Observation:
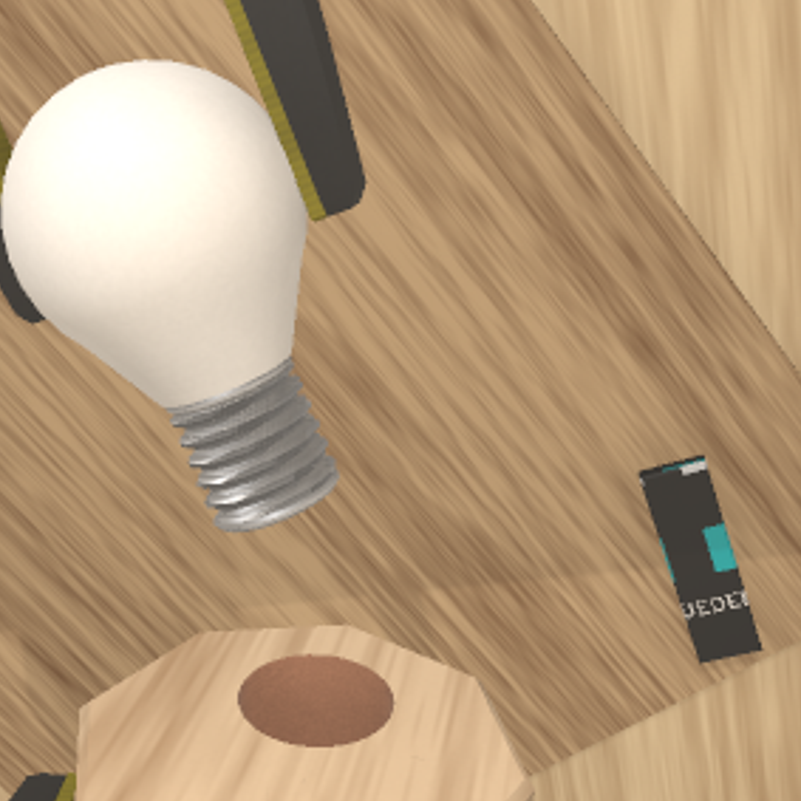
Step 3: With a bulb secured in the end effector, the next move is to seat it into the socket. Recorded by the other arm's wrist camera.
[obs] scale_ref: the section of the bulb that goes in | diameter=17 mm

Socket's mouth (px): x=316, y=698
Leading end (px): x=279, y=502
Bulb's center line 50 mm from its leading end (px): x=115, y=116
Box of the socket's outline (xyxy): [238, 654, 394, 746]
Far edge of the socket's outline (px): x=316, y=654
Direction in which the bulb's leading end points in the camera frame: [0.36, 0.91, 0.21]
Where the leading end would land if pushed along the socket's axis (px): x=274, y=627
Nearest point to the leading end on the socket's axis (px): x=322, y=562
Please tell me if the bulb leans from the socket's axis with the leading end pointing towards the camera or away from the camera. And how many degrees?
Towards, 7°
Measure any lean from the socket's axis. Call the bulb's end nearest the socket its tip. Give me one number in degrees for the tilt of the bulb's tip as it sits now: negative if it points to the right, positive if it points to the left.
-24°
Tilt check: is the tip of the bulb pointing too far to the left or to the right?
right
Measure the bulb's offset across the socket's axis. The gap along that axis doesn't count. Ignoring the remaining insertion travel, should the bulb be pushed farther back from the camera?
No.
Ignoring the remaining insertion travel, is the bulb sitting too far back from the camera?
Yes.
